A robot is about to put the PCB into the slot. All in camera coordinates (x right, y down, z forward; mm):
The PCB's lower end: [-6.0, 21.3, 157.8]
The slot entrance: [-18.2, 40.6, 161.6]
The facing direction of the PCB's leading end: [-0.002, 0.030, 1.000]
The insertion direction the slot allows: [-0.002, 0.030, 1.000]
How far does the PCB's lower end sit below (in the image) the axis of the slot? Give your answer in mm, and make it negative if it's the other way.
-19.1
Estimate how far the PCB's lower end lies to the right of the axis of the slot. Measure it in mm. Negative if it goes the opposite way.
+12.2
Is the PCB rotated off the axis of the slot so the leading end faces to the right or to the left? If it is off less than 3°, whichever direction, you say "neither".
neither
